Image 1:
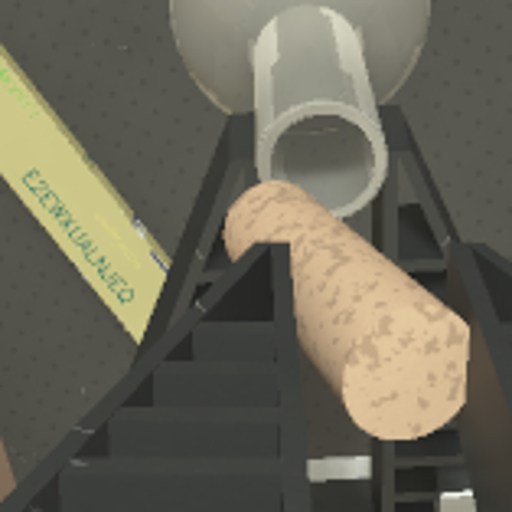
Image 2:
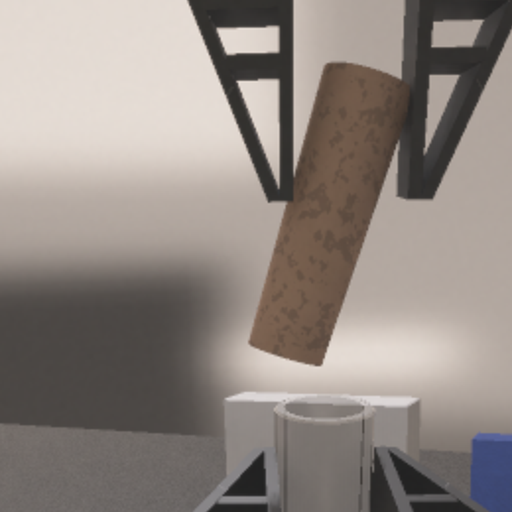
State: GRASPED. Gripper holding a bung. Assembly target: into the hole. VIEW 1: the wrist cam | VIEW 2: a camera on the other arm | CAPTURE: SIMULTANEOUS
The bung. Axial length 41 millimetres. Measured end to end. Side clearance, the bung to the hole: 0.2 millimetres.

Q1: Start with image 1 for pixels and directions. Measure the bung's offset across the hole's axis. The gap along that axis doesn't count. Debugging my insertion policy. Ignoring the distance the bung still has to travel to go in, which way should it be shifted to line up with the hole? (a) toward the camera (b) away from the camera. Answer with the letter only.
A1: a
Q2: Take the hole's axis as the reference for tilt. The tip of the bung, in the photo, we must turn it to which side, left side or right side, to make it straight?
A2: right
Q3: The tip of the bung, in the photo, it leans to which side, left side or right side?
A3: left
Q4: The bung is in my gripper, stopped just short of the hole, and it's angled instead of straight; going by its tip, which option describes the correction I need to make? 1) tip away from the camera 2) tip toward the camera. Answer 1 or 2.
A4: 2
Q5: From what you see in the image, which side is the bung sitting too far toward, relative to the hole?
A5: The left
